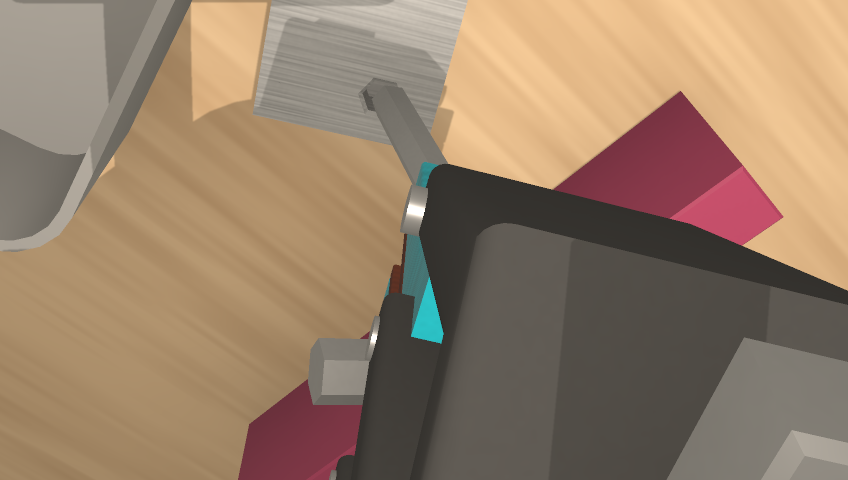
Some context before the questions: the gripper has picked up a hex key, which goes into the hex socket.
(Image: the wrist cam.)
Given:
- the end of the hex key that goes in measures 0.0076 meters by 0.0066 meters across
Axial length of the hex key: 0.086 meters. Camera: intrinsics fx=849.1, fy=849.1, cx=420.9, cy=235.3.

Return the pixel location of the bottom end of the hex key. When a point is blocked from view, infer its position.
[389, 100]

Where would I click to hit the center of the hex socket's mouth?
[380, 98]

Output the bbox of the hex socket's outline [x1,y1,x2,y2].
[363, 82, 398, 115]

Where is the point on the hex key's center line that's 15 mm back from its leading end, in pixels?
[407, 133]

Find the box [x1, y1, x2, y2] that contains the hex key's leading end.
[374, 86, 403, 114]

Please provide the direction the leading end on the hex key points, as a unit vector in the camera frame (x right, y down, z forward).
[-0.26, -0.54, 0.80]

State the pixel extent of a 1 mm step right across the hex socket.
4.7

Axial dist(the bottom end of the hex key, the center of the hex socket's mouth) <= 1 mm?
no

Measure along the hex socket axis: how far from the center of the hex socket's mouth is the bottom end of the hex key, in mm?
7.7 mm

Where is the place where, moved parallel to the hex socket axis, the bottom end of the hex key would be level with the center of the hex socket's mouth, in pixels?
[389, 87]

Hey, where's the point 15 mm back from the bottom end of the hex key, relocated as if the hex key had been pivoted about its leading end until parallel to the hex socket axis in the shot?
[389, 130]

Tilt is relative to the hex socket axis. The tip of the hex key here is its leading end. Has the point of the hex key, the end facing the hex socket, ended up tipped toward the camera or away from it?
Toward the camera

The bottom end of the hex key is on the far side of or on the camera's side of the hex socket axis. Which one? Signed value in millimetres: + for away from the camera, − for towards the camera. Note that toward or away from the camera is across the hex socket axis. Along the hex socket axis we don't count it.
-2.6

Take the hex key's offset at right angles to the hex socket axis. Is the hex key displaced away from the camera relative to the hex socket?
No

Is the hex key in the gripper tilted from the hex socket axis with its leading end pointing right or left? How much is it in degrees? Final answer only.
left, 13 degrees

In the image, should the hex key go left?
Yes

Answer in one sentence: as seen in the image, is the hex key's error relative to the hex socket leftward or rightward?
Its error is rightward.
